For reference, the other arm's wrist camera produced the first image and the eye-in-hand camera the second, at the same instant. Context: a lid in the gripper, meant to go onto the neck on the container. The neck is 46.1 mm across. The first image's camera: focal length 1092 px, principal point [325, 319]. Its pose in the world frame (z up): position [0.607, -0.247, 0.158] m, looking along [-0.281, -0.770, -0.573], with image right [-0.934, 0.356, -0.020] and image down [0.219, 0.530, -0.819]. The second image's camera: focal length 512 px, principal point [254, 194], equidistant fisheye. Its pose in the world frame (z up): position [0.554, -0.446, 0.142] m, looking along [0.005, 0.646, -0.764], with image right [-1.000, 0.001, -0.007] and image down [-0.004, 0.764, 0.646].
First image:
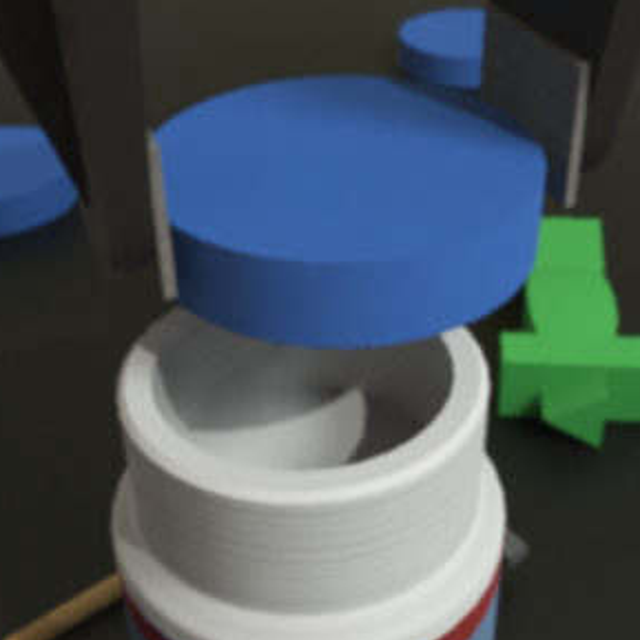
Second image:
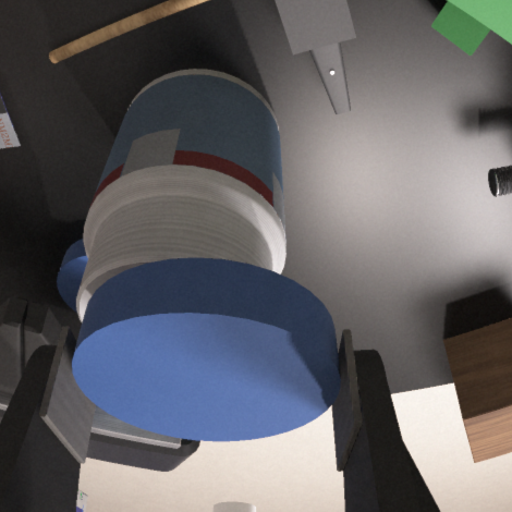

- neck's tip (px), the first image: [302, 367]
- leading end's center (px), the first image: [341, 235]
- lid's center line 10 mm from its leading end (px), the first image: [340, 165]
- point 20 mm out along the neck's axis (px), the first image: [297, 228]
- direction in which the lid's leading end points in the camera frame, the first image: [0.02, 0.82, 0.57]
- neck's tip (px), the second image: [173, 326]
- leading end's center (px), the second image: [208, 341]
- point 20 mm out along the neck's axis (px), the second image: [163, 403]
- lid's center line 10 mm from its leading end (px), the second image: [205, 385]
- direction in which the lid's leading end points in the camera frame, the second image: [0.01, -0.65, 0.76]
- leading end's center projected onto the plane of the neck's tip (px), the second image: [212, 298]
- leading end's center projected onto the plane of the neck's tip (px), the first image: [342, 305]
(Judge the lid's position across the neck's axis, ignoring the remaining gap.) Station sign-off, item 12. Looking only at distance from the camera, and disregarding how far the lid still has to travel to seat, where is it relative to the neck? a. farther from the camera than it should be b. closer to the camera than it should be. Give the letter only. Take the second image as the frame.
b
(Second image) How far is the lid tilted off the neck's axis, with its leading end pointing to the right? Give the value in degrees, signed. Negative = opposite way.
0
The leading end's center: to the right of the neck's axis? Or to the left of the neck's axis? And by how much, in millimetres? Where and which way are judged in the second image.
right, 7.8 mm
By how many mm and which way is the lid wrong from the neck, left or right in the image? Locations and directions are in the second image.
7.8 mm right
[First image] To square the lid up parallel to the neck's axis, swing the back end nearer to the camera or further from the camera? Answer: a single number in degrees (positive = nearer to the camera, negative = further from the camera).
0
